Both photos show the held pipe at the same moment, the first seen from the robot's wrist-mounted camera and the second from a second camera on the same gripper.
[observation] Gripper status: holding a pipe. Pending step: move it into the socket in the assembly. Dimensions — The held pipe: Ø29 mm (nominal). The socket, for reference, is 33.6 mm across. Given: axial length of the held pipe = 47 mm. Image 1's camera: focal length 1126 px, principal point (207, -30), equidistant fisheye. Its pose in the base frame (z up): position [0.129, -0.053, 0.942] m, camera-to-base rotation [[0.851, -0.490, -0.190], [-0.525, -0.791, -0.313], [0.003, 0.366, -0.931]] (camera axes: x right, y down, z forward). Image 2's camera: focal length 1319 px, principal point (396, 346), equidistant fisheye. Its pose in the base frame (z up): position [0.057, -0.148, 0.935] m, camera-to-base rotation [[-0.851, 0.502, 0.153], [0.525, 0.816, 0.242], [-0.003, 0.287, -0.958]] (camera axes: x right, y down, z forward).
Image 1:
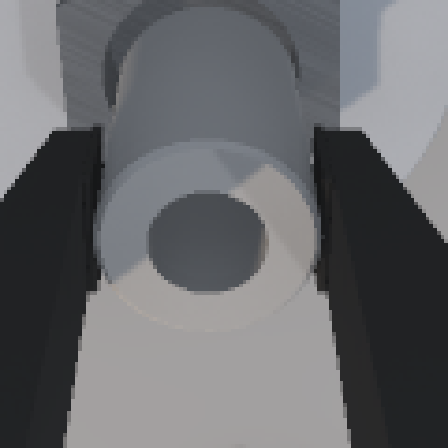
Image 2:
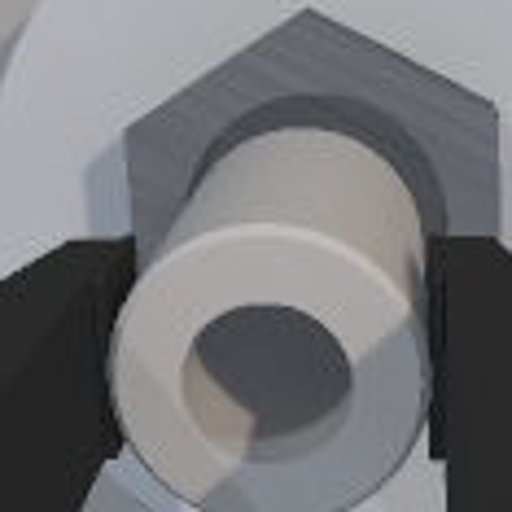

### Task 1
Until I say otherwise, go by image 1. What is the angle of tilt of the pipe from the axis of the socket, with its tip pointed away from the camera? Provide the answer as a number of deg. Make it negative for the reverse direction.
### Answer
3
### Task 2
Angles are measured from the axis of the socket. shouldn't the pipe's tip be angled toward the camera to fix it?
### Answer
yes
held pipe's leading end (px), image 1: (207, 89)
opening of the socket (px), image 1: (201, 77)
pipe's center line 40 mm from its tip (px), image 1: (207, 216)
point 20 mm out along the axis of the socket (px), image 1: (200, 136)
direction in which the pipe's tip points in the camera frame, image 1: [0.00, -0.32, 0.95]
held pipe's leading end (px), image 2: (302, 245)
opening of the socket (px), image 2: (315, 225)
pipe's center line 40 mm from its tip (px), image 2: (273, 358)
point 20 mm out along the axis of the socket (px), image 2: (303, 260)
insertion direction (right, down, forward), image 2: [0.00, -0.29, 0.96]
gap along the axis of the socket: 6.8 mm
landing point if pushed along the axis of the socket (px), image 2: (306, 234)
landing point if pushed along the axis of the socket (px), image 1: (207, 71)
